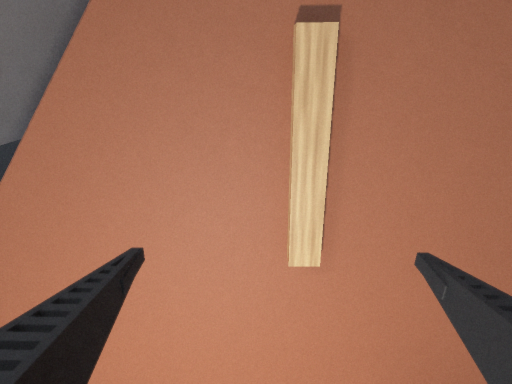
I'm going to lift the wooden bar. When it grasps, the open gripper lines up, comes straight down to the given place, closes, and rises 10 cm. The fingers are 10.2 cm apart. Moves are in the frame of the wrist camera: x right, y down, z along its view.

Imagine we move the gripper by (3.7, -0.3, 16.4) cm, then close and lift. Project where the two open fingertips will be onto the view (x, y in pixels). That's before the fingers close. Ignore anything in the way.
(250, 214) and (362, 216)

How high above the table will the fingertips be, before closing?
1.1 cm

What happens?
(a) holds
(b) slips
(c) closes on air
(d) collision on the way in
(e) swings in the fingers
a

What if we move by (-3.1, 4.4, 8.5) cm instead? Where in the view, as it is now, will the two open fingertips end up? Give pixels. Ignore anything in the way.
(143, 295) and (300, 297)

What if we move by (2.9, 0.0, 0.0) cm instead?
(221, 253) and (492, 258)
